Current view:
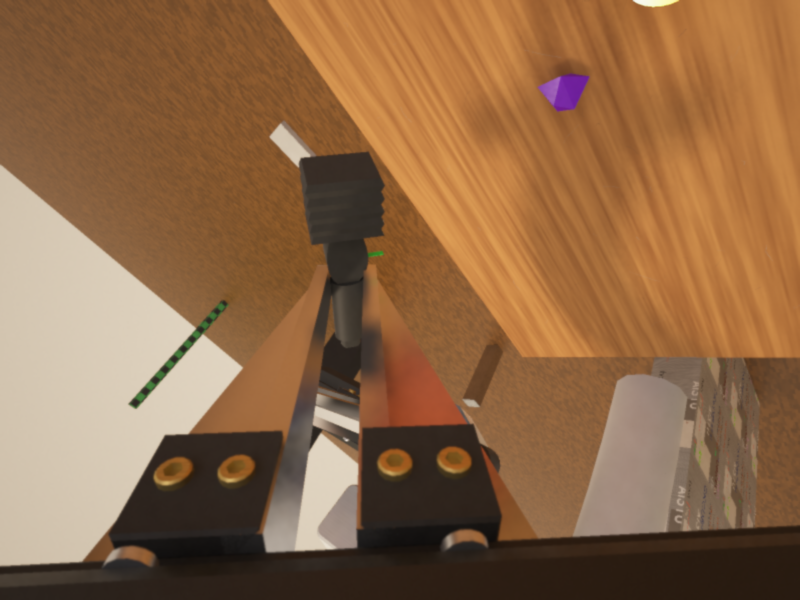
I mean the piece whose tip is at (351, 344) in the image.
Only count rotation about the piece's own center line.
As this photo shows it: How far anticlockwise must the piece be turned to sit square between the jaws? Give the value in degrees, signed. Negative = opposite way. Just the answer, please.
-12
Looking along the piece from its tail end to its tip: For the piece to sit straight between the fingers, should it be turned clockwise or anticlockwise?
Clockwise
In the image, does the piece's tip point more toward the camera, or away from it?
Away
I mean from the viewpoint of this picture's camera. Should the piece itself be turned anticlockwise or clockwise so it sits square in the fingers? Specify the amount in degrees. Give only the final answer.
12 degrees clockwise
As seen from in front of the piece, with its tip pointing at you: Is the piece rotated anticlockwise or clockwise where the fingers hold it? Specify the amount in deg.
12 degrees clockwise
